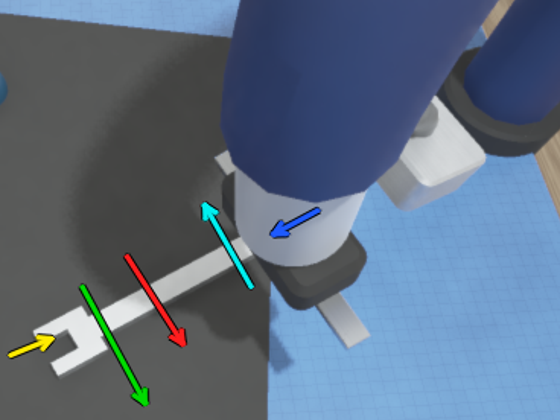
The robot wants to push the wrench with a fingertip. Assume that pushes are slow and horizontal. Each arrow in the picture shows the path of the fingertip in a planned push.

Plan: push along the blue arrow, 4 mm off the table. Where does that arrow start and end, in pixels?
From (317, 210) to (273, 234)

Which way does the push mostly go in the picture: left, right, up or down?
left

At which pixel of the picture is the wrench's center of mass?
(157, 295)

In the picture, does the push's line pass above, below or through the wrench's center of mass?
Through it

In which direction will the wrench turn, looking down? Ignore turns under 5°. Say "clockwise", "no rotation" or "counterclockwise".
no rotation
